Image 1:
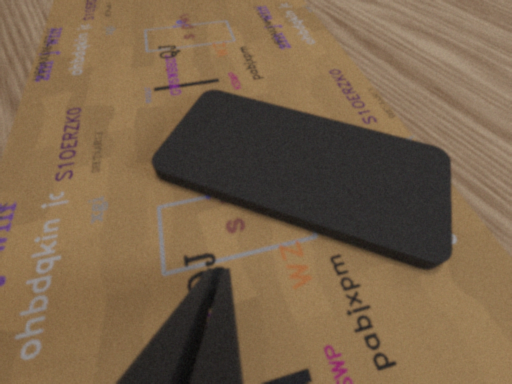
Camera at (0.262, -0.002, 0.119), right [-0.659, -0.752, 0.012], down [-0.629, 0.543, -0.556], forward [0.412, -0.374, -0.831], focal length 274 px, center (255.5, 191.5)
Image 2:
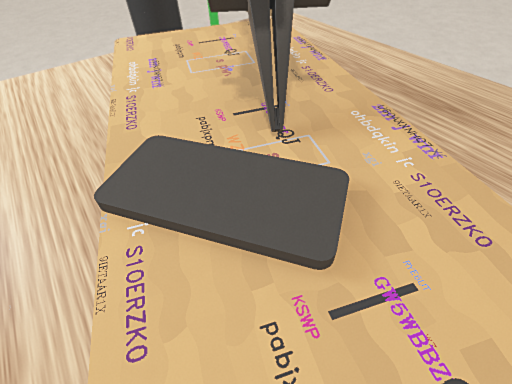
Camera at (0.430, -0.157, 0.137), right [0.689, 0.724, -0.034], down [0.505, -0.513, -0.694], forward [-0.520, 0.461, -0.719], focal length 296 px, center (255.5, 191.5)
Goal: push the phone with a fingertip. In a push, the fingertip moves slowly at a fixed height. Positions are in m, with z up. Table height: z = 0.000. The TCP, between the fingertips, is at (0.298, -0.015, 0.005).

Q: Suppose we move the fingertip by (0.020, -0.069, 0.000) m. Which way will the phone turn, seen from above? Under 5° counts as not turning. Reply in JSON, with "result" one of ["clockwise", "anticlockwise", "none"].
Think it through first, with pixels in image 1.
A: The push goes from (219, 275) to (299, 163).
In image 1, it goes mostly up.
The center of mass is at (301, 163).
The push's line passes through the center of mass.
Pushing up, through the center of mass, slides it with almost no turn.
Answer: {"result": "none"}
